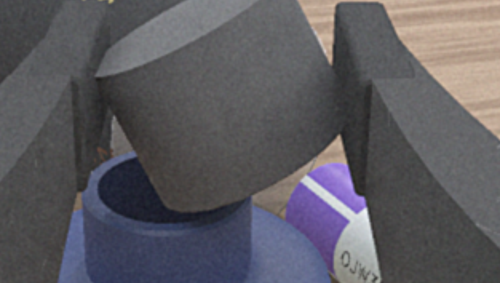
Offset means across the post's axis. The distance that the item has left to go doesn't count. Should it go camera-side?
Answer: No.

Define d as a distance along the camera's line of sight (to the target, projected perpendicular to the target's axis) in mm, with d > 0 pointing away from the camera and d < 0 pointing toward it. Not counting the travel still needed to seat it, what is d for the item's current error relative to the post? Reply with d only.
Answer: -2.5

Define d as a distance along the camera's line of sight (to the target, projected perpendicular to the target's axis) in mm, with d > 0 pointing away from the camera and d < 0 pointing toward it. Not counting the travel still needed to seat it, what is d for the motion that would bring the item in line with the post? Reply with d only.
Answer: 2.5

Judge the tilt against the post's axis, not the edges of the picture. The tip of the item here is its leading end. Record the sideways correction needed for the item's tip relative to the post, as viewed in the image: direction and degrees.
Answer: Left, 28°

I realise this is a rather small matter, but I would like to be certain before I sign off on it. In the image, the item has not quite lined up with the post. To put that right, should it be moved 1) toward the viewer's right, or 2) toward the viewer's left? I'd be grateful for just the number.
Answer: 2

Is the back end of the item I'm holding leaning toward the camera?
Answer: No.

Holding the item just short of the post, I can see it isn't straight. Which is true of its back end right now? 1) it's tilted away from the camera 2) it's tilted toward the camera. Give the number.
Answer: 1
